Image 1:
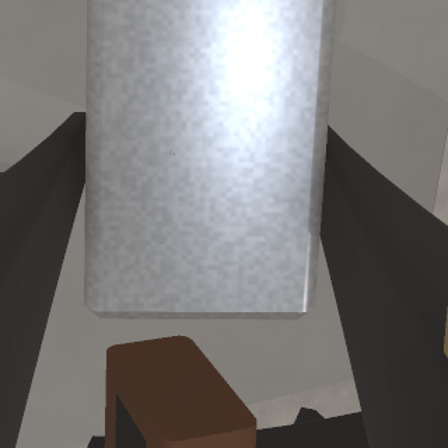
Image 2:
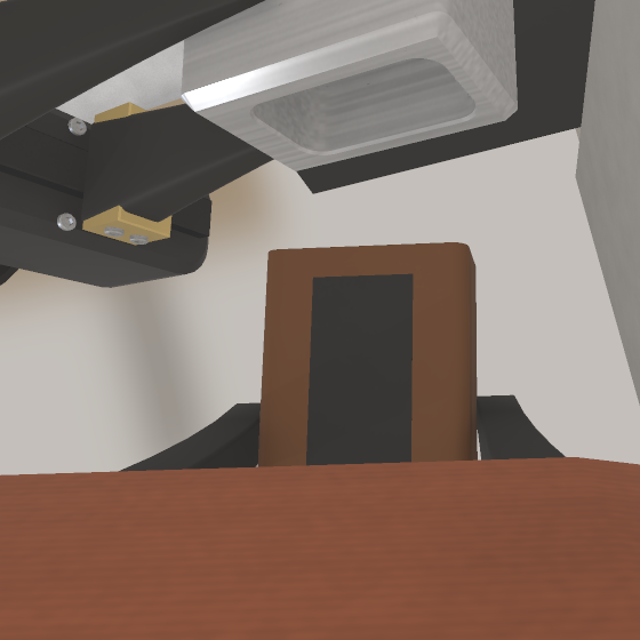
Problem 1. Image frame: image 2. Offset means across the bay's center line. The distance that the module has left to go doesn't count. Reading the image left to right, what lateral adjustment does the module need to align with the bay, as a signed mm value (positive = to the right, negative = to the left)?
-2.1 mm
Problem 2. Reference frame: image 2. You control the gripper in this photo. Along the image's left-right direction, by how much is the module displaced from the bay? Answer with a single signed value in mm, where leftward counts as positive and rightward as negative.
-2.1 mm
